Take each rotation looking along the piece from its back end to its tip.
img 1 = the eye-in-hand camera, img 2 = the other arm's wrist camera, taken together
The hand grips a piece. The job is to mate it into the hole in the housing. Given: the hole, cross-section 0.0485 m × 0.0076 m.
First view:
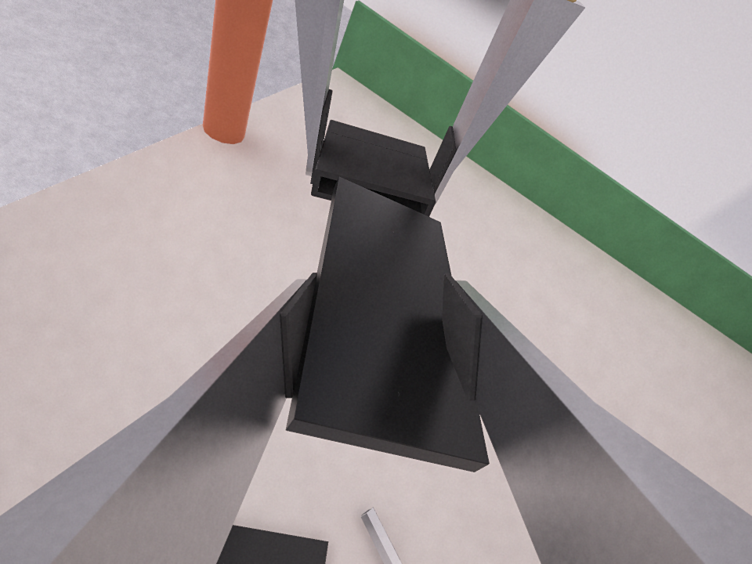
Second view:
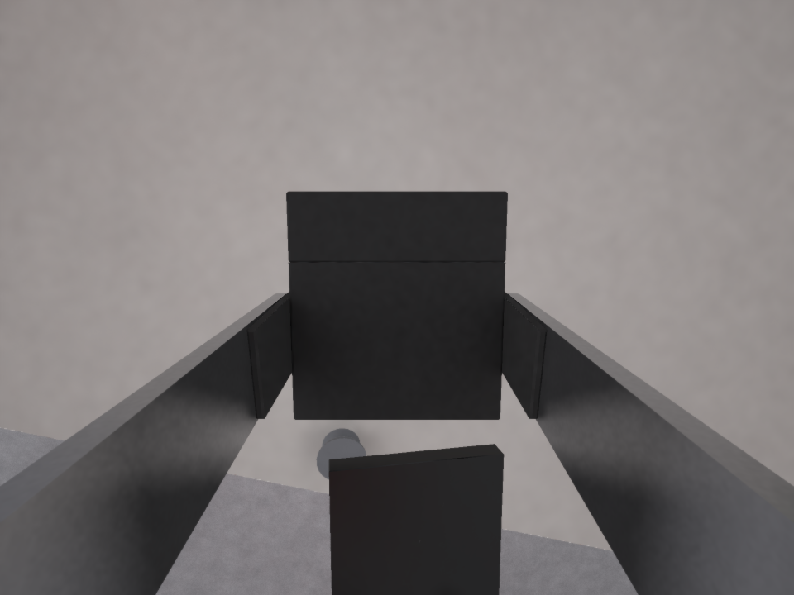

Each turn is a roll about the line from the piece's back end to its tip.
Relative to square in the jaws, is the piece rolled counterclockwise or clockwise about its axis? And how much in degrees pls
26° clockwise
